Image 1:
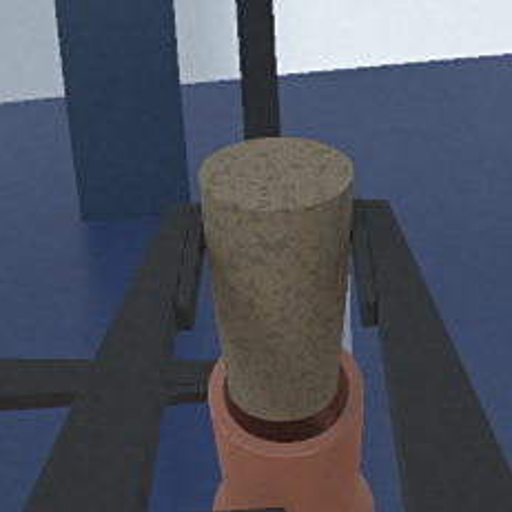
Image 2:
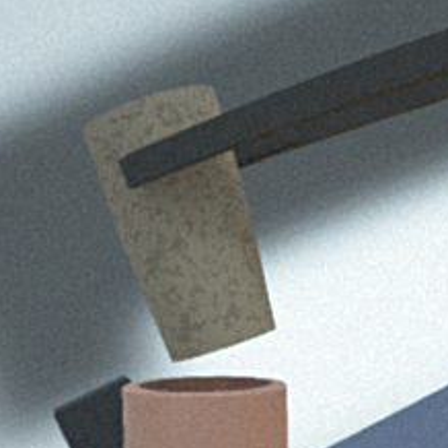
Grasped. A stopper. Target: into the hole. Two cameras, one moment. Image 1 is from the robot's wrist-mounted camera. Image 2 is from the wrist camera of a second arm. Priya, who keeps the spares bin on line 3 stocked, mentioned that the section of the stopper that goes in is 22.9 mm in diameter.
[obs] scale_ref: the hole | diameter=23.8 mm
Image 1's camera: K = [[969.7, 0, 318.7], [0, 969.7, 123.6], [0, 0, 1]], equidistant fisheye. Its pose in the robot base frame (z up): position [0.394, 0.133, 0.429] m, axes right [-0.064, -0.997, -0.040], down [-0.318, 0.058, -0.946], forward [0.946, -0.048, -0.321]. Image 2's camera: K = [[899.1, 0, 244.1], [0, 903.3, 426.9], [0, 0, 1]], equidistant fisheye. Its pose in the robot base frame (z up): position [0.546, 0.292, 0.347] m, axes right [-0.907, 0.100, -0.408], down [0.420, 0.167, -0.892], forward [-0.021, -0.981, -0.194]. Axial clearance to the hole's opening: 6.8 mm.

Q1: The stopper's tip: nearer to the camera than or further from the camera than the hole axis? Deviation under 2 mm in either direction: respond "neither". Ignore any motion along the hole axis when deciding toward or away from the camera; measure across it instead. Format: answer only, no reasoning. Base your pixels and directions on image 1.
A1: Nearer
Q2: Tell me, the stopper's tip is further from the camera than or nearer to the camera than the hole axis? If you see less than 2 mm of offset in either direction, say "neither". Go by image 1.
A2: Nearer
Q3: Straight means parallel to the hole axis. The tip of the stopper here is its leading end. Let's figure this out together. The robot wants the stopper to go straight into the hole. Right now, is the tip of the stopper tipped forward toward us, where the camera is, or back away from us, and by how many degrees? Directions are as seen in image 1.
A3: Forward toward us, 16.7 degrees.
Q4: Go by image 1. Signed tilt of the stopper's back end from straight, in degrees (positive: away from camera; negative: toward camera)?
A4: +16.7°
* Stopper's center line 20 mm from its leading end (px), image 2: (189, 236)
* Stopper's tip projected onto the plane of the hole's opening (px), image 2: (225, 383)
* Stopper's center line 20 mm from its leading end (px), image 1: (279, 294)
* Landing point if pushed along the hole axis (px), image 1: (284, 404)
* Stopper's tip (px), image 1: (282, 384)
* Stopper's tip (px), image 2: (224, 345)
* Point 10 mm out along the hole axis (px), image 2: (203, 327)
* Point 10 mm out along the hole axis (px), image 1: (284, 358)
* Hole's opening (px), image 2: (205, 383)
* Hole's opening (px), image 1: (285, 388)
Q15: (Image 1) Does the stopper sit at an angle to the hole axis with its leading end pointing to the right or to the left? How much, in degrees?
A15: Left, 1.1°
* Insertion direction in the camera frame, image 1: [0.00, 0.74, 0.67]
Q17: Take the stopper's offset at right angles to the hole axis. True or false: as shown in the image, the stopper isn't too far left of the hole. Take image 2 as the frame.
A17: True
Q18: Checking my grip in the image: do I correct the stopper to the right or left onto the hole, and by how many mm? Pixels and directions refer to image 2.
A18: Left, 3.5 mm
